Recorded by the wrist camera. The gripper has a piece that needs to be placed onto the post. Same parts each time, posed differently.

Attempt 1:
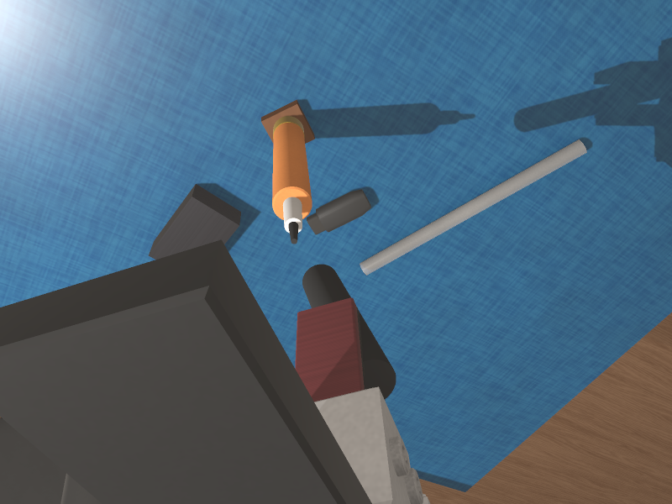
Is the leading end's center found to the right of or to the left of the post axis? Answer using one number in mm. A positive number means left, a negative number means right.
-7
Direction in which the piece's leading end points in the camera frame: [-0.22, -0.33, 0.92]

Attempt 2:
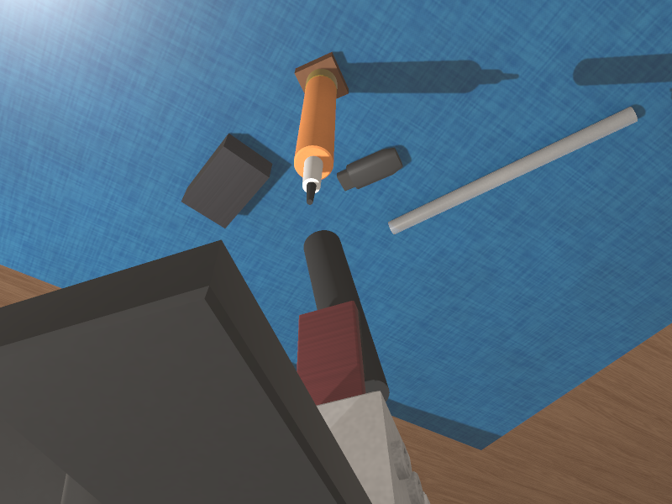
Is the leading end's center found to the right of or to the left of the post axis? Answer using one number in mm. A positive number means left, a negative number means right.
-5
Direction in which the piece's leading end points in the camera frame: [-0.18, -0.58, 0.80]

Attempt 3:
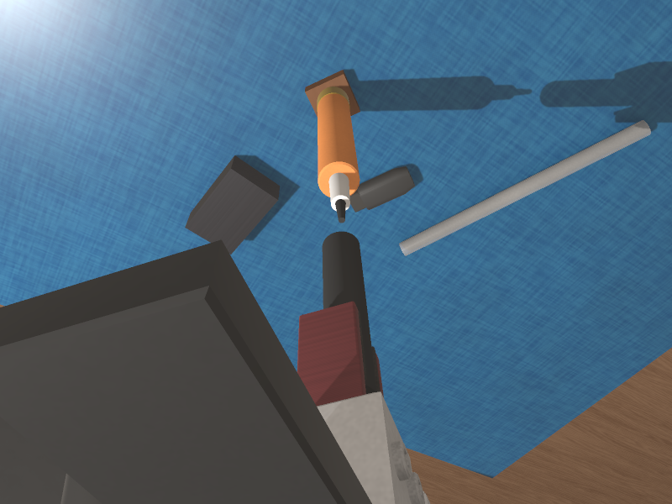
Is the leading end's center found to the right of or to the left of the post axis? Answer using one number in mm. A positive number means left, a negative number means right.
1
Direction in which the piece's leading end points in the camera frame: [-0.03, -0.58, 0.81]

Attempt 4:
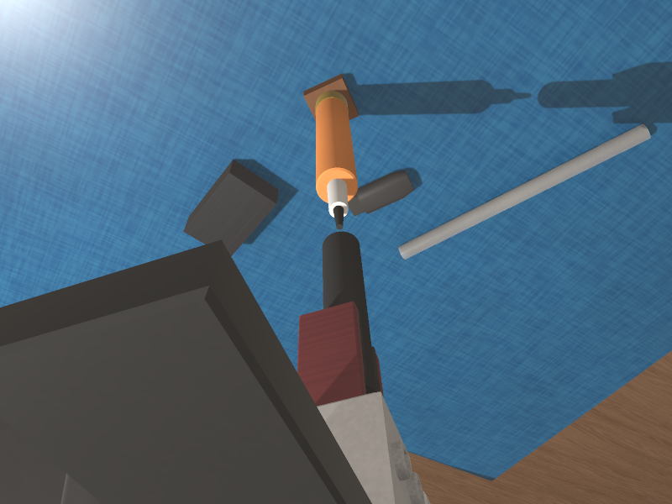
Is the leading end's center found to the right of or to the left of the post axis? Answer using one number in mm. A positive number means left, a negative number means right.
0
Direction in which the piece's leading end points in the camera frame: [-0.03, -0.58, 0.81]

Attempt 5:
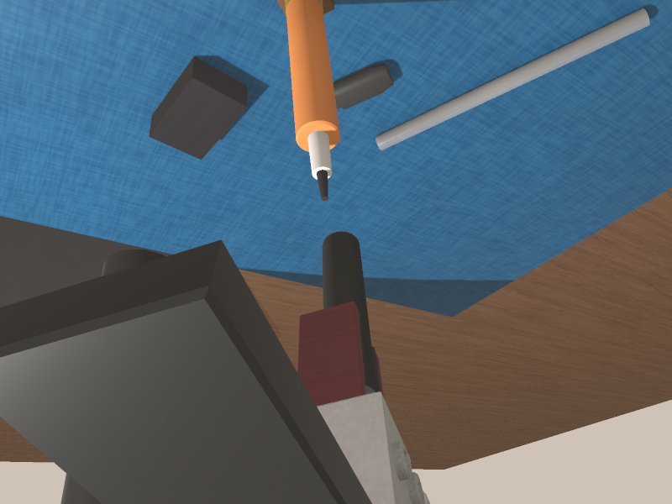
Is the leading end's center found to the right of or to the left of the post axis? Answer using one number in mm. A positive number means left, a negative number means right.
-3
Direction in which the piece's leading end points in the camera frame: [-0.03, -0.58, 0.81]

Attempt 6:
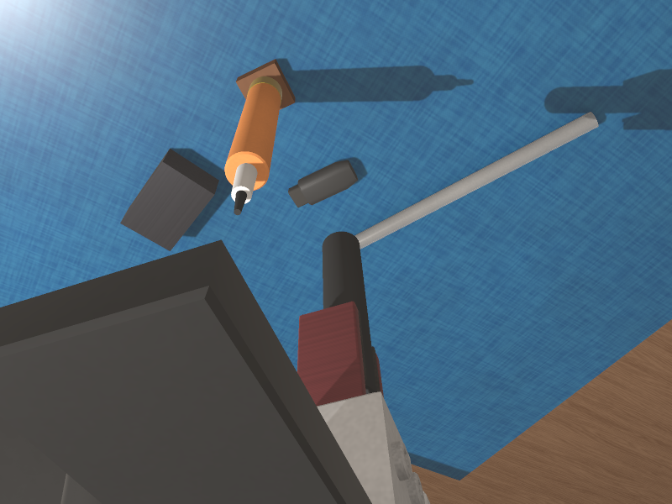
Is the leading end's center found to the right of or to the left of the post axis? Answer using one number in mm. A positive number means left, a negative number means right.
-29
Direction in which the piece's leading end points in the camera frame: [-0.03, -0.58, 0.81]

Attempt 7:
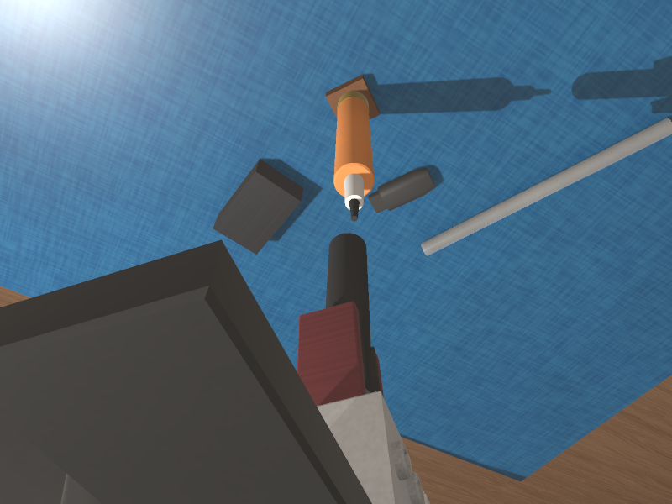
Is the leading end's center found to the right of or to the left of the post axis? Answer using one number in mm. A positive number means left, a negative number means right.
2
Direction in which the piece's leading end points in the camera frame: [0.02, -0.58, 0.82]

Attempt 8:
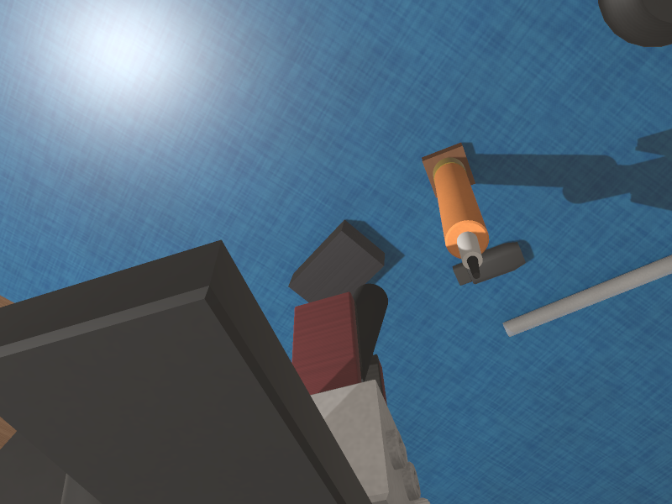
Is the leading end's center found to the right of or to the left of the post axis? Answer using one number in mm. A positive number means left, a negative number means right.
30
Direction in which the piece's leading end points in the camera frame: [0.19, -0.21, 0.96]
